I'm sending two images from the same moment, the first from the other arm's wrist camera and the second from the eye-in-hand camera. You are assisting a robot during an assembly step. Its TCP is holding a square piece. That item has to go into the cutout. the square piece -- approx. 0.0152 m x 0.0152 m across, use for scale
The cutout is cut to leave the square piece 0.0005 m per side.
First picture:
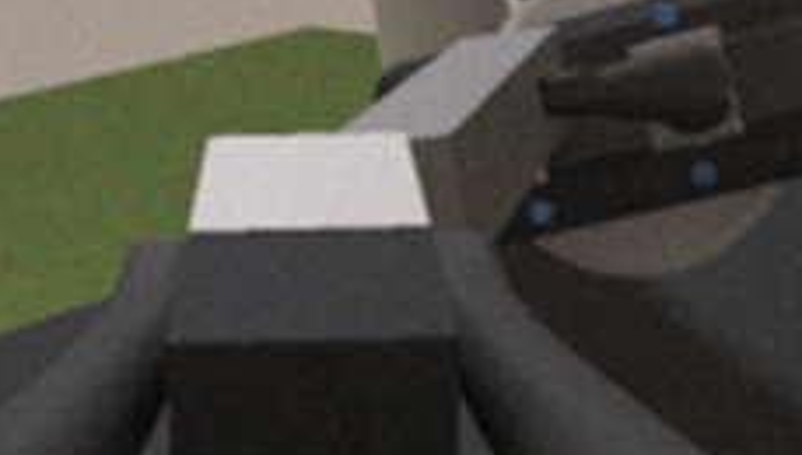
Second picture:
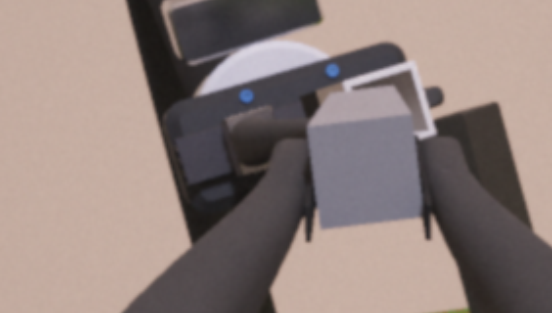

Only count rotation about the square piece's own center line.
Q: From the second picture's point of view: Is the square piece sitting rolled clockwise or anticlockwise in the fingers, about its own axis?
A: anticlockwise
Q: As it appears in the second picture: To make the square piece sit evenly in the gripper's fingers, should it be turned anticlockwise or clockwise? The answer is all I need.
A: clockwise
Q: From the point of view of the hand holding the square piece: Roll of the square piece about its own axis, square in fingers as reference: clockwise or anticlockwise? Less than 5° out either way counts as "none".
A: anticlockwise
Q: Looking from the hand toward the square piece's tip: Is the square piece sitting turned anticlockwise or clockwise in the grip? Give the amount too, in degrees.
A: anticlockwise, 6°
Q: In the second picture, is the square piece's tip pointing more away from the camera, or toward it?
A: away
